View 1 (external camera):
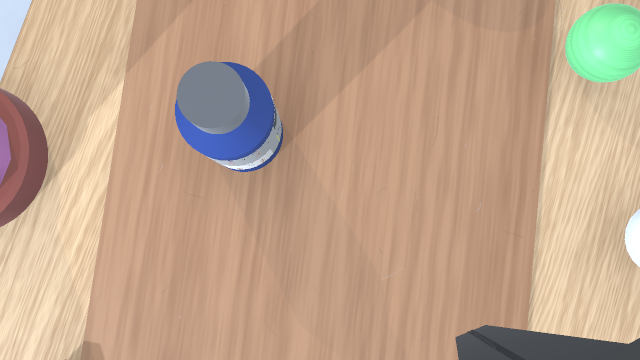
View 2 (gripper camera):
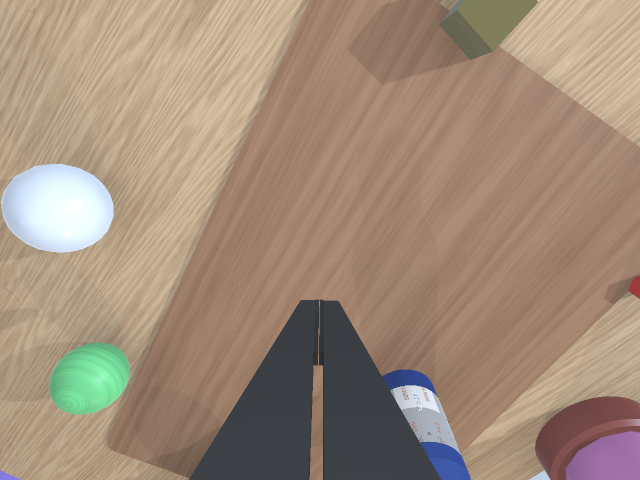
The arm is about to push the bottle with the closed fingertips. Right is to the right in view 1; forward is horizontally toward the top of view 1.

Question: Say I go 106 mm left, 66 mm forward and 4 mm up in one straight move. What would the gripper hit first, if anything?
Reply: Nothing
